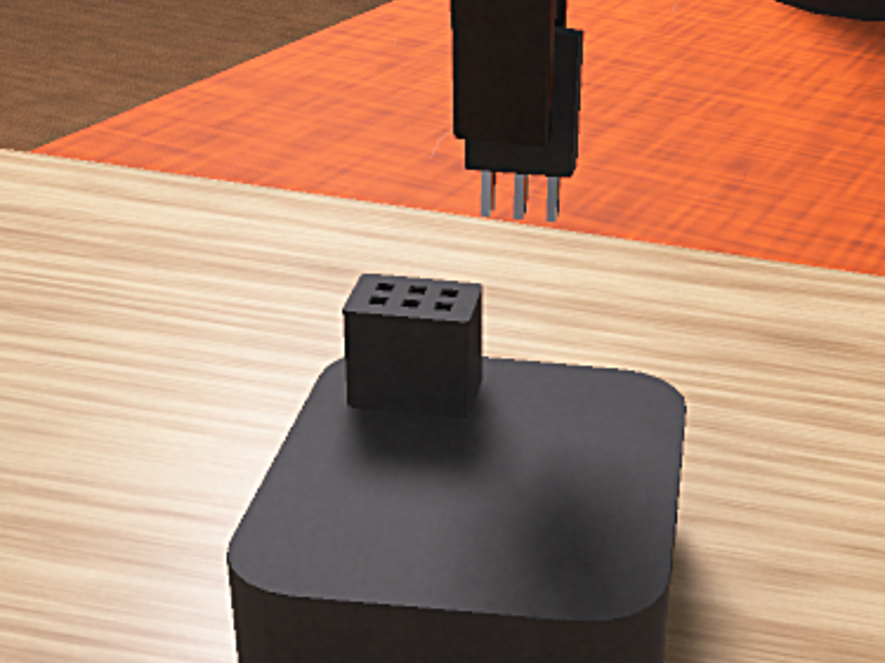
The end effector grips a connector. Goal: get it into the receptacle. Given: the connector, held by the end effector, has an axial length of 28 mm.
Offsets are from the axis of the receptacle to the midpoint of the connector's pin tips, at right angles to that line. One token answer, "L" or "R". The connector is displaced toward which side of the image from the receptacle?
R

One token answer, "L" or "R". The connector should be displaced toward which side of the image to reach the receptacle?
L

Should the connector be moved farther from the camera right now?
No

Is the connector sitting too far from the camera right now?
Yes

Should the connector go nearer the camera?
Yes

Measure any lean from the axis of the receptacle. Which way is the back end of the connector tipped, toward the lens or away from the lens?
Away from the lens
